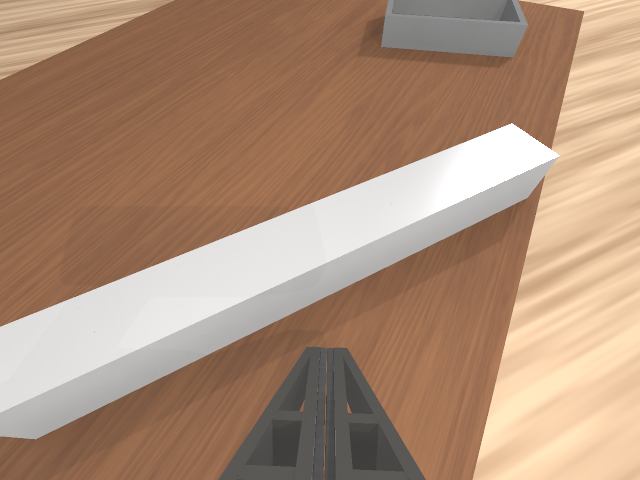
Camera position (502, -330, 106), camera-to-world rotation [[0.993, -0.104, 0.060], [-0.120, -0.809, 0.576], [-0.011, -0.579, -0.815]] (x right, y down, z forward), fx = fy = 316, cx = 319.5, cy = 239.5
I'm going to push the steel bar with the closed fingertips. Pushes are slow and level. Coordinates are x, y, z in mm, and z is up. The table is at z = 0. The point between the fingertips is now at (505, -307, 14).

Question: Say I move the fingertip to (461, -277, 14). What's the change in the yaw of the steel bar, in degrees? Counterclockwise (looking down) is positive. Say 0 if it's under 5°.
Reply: -13

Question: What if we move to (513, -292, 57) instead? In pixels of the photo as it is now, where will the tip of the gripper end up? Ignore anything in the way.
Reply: (358, 219)
